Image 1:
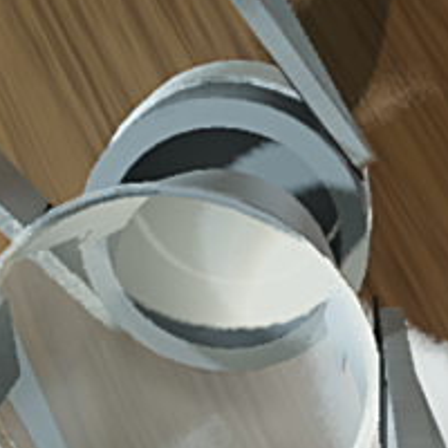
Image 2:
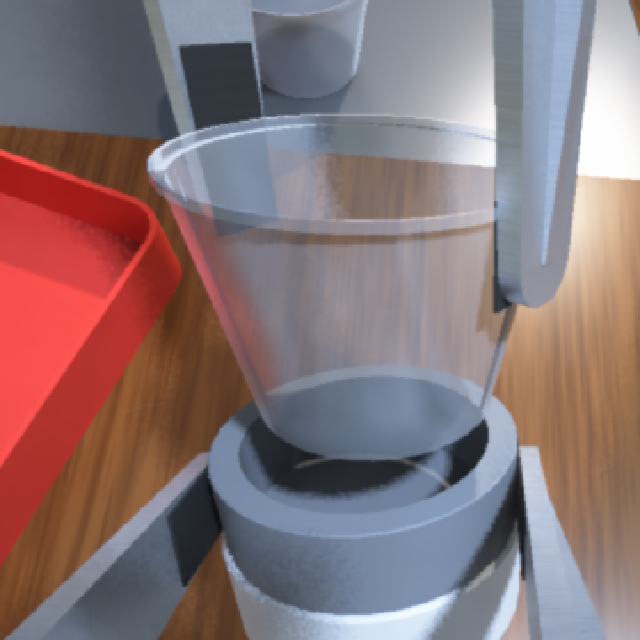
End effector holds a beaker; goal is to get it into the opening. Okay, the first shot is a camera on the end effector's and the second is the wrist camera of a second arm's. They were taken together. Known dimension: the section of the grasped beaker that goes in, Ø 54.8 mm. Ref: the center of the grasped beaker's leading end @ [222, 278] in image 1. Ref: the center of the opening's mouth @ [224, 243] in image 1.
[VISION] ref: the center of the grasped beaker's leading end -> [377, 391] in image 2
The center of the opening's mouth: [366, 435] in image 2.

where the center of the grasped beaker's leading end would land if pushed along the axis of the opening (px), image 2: [380, 424]
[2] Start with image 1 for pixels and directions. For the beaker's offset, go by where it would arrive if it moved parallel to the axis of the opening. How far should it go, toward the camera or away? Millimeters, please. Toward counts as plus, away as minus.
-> +5.1 mm
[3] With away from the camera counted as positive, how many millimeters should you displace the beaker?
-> -5.1 mm
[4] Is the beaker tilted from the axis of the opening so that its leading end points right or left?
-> right
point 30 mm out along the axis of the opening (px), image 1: [208, 289]
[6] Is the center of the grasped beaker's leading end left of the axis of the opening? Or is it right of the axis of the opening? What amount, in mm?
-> right, 2.3 mm
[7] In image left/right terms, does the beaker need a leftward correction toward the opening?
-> Yes
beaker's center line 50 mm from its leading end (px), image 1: [178, 375]
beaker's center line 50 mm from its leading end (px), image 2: [365, 179]
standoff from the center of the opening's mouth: 9.3 mm
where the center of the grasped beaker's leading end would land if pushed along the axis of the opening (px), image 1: [227, 264]
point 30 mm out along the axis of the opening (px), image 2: [353, 321]
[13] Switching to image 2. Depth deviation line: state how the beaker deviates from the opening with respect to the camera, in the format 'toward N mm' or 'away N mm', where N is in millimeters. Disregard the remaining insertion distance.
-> away 4.3 mm
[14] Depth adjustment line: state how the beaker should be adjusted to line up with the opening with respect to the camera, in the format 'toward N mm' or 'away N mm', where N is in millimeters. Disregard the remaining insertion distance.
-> toward 4.3 mm
